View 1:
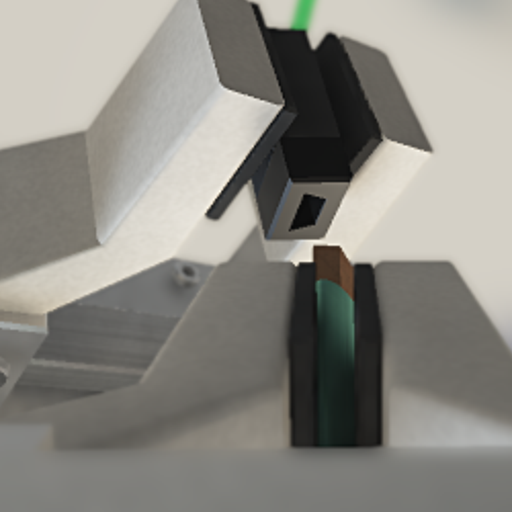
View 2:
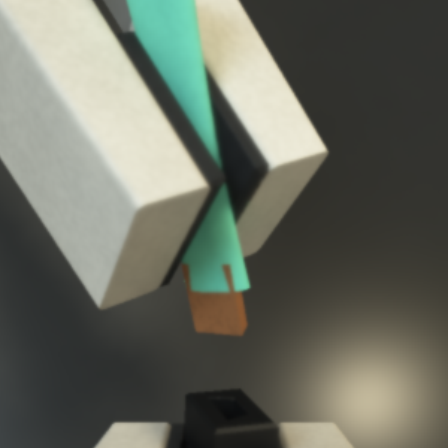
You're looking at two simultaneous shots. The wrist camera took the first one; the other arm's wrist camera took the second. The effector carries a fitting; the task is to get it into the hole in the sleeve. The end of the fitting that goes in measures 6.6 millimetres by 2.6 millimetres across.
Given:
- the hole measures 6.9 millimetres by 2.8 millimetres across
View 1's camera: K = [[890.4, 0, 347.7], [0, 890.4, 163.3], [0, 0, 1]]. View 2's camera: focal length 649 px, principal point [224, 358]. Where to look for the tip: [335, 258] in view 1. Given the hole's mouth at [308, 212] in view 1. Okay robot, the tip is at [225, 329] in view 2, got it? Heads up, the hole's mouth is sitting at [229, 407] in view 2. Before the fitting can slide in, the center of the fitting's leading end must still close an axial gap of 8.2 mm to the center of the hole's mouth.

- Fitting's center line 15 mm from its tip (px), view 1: [336, 394]
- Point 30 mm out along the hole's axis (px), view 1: [379, 477]
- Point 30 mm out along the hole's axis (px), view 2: [241, 124]
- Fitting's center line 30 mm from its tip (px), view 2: [168, 39]
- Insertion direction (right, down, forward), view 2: [-0.03, 0.95, 0.31]
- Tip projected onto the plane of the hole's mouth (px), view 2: [222, 397]
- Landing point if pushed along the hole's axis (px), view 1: [317, 195]

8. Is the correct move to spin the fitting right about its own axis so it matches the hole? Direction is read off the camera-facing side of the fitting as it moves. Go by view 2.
No

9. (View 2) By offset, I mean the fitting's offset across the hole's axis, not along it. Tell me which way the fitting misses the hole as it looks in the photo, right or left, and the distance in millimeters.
Left, 0.8 millimeters

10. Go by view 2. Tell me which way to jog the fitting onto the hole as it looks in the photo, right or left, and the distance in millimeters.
Right, 0.8 millimeters

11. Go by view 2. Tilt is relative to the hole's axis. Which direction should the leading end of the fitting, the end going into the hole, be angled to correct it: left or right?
left

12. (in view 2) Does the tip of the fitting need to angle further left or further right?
Further left

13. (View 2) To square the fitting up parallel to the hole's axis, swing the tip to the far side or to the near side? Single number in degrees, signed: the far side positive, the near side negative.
-5.7

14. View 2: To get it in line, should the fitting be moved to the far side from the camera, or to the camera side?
To the camera side, 3.0 mm.

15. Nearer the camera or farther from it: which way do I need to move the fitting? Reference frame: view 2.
Nearer the camera.

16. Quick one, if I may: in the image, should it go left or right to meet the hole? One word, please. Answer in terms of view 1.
left

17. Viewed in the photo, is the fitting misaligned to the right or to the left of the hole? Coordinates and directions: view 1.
Right

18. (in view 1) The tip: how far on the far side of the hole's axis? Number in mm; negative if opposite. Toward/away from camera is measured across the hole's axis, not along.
-2.7
